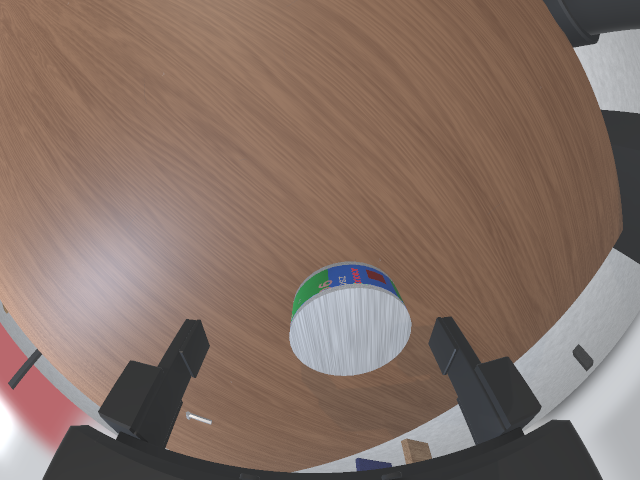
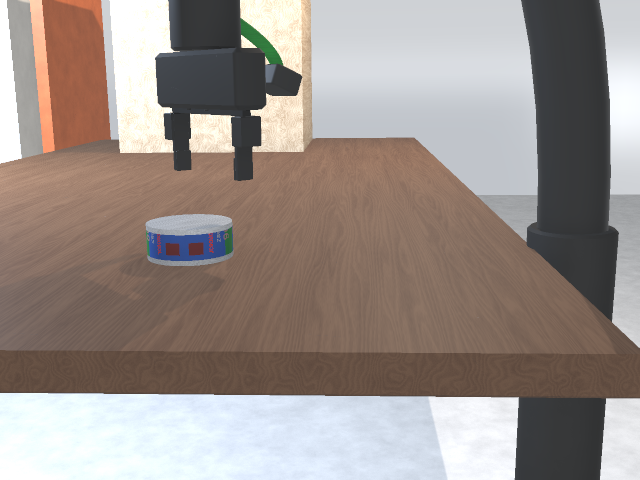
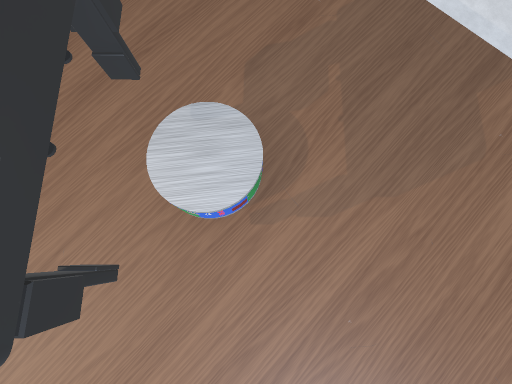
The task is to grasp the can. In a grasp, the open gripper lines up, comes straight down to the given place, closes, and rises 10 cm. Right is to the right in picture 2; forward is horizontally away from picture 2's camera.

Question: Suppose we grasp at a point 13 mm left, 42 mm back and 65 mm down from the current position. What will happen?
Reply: It's held firmly, and lifts cleanly.
